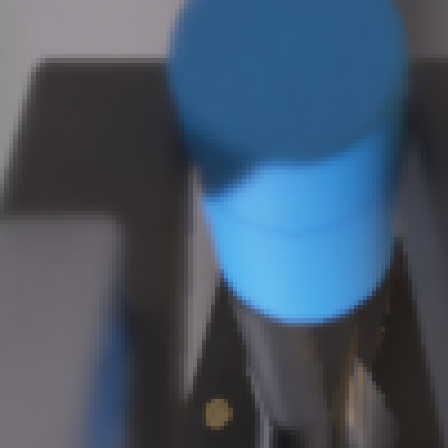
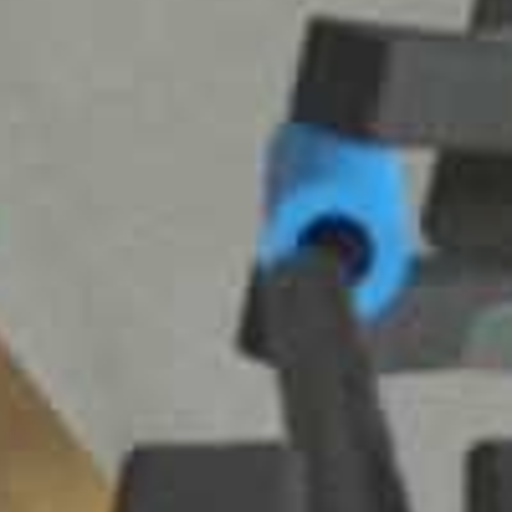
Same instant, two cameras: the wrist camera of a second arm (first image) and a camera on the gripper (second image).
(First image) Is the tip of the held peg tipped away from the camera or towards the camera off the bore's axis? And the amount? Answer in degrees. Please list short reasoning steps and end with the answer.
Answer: Tip at (264, 276)
50 mm back along its center line: (298, 415)
If it were straight, that would be at (284, 384)
The difference has a component of 32.6 px towards the camera
At about 8.95 px/mm, that's 32.6 / 8.95 = 3.6 mm
Its back end leans asin(3.6 / 50) = 4° that way, so its tip points away from the camera
Final answer: Away, 4°
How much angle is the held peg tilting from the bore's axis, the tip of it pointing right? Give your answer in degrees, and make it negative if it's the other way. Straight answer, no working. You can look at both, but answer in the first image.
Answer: -1
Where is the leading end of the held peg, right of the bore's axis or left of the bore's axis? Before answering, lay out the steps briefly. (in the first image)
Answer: Tip at (264, 276), bore at (304, 233)
Gap along the axis ≈ 28.2 mm
Pushed straight in, it lands at (247, 184)
Its miss has a component of 49.9 px left
Scale that way ≈ 13.8 px/mm
Offset = 49.9 / 13.8 = 3.6 mm
Final answer: Left
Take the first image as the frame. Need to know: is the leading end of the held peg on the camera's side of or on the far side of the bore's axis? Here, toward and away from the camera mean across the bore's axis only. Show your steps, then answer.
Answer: Tip at (264, 276), bore at (304, 233)
Gap along the axis ≈ 28.2 mm
Pushed straight in, it lands at (247, 184)
Its miss has a component of 57.0 px away from the camera
Scale that way ≈ 13.27 px/mm
Offset = 57.0 / 13.27 = 4.3 mm
Final answer: Far side
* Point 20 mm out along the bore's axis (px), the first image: (310, 297)
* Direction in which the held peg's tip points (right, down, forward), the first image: [-0.09, -0.35, -0.93]
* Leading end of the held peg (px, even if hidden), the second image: (305, 284)
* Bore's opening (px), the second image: (334, 253)
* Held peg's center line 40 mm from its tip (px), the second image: (350, 491)
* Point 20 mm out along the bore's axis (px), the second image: (338, 316)
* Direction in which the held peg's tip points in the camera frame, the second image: [-0.05, -0.44, 0.90]
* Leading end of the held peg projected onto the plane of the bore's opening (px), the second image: (303, 198)
